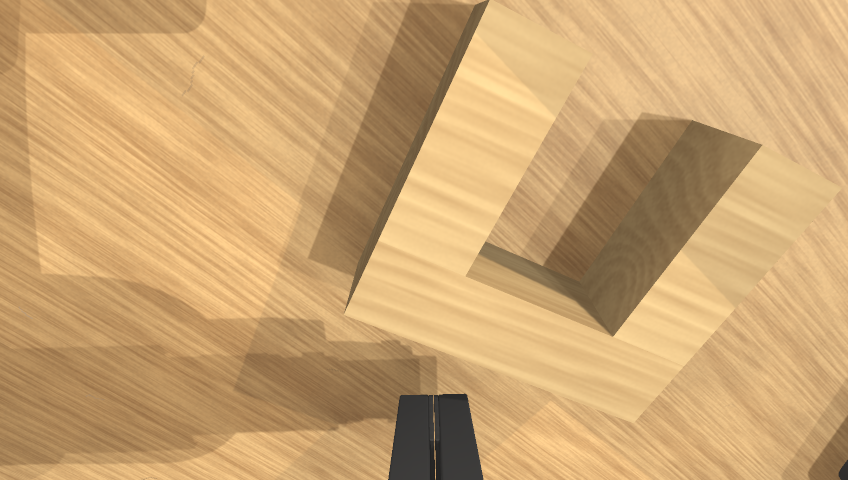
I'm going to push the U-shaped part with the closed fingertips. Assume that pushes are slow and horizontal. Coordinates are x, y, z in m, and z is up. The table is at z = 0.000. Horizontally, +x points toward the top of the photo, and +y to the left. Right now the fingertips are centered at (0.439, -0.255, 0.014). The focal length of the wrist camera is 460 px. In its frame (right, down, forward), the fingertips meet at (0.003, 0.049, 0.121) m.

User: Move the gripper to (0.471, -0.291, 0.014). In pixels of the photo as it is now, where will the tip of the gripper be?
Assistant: (591, 324)

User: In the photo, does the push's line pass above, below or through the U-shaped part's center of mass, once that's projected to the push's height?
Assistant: Below it

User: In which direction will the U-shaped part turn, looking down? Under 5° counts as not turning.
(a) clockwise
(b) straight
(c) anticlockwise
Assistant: c
